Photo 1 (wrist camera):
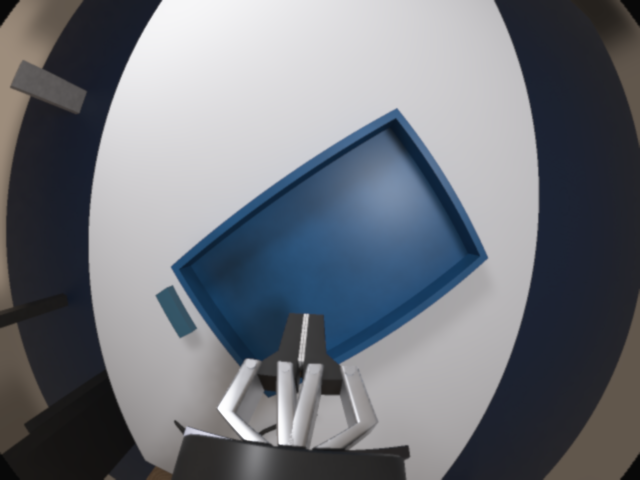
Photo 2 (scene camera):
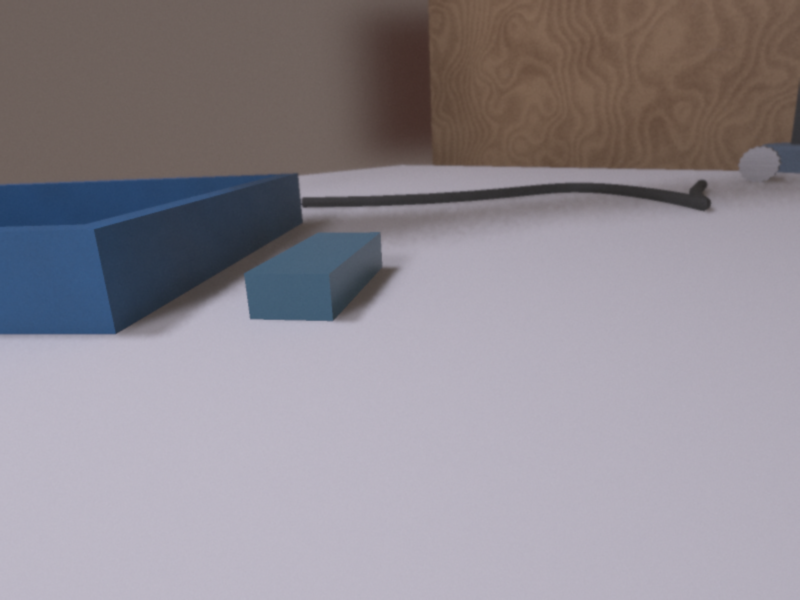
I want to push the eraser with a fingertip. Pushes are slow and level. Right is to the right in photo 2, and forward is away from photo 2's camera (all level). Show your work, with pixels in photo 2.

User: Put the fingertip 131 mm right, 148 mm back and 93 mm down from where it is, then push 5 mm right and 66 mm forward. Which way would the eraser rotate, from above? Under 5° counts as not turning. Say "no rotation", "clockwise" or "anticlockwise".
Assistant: Center of mass: (324, 269)
Path: (184, 394) to (290, 286)
Looking along the push, its line passes 8 mm left of the center of mass.
Pushing on the left turns it clockwise.
Answer: clockwise
